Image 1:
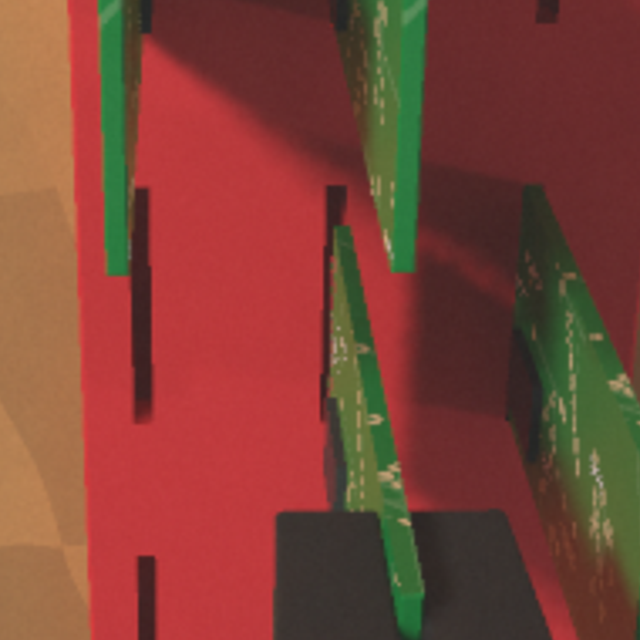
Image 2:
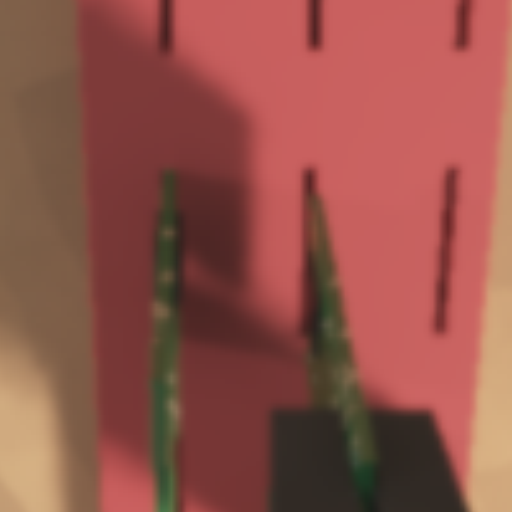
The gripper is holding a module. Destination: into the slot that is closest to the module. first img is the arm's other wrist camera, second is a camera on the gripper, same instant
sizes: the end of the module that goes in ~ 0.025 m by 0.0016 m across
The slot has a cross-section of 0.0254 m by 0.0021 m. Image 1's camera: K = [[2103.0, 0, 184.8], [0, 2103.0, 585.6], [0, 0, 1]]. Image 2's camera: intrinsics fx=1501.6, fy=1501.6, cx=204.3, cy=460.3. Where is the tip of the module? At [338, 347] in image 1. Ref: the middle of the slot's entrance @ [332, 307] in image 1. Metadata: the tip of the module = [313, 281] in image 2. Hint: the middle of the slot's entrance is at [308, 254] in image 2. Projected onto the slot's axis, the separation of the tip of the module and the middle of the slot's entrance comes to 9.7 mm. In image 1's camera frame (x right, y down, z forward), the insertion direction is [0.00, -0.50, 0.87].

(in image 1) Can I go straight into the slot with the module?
Yes. It's lined up and straight, so guide it straight in.
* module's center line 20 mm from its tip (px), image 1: [352, 437]
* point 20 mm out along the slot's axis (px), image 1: [346, 390]
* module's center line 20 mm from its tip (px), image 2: [324, 346]
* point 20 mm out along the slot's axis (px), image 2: [318, 313]
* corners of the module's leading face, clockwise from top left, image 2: [310, 192], [322, 192], [316, 364], [305, 364]
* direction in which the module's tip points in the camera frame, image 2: [0.00, -0.50, 0.86]
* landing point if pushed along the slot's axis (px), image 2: [309, 253]
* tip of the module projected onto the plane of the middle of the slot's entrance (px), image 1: [331, 308]
